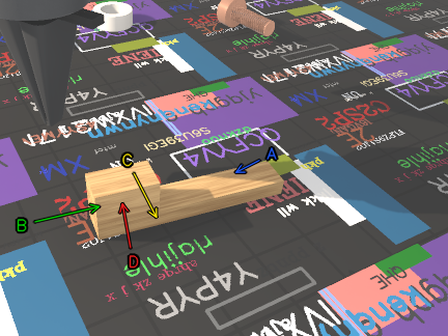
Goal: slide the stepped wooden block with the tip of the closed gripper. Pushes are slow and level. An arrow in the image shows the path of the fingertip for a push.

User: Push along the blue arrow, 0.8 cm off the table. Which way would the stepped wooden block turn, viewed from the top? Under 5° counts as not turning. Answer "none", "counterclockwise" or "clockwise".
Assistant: none
